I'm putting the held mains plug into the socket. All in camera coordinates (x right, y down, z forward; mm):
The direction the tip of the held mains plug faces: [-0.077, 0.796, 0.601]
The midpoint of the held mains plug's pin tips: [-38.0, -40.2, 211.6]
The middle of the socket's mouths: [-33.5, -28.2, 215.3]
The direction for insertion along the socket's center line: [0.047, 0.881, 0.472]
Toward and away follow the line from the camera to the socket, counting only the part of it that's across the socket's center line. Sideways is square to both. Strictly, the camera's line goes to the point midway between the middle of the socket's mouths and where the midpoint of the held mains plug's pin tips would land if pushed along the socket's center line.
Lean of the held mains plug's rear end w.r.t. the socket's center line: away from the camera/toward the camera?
Toward

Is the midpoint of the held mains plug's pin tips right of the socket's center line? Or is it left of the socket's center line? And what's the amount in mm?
Left, 3 mm

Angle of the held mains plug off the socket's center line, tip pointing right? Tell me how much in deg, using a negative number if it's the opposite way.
-5.3

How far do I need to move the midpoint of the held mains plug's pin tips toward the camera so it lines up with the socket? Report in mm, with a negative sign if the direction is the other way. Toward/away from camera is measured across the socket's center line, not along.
3
